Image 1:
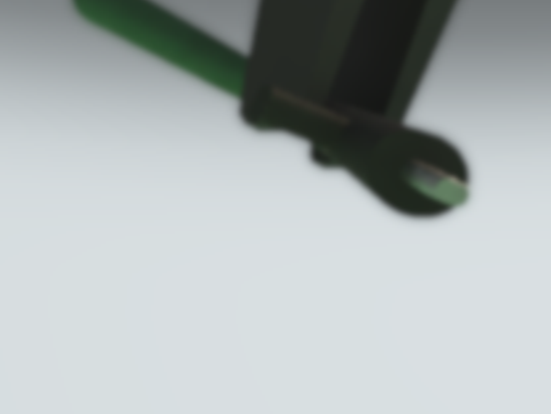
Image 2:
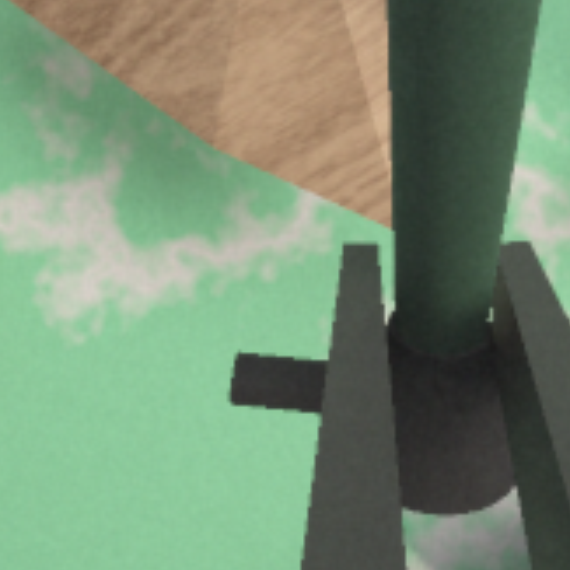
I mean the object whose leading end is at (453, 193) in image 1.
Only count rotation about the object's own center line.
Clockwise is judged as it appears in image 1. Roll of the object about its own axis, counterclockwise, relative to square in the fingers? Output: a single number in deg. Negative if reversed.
6
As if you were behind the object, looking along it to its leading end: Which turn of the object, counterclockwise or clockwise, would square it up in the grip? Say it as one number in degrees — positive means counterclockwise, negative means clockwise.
6
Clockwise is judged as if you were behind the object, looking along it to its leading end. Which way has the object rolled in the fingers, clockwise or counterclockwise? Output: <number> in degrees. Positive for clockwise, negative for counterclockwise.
6
